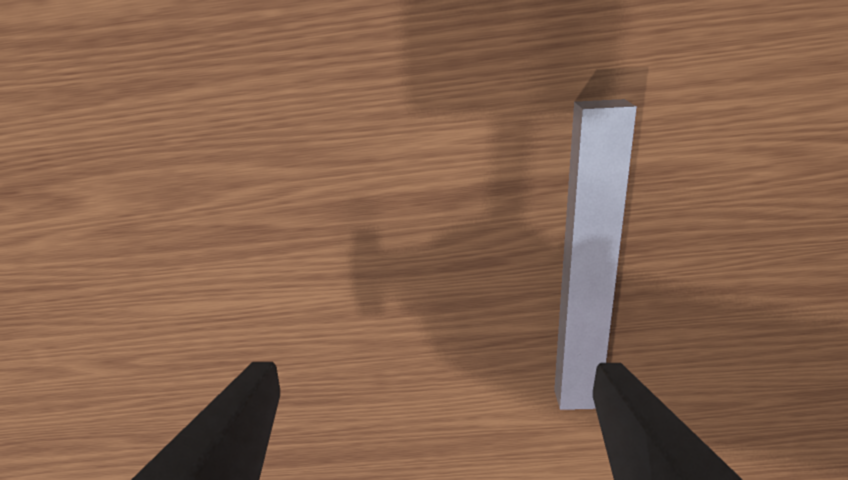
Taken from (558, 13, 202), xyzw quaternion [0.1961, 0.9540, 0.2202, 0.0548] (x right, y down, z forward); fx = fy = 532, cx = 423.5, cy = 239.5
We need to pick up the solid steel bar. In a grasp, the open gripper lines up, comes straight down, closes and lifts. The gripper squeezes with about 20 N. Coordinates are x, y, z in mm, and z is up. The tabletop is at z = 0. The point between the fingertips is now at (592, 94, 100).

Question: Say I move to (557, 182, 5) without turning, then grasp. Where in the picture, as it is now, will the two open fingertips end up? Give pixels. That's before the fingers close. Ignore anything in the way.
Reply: (496, 353) and (665, 353)

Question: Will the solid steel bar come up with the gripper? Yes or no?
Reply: Yes
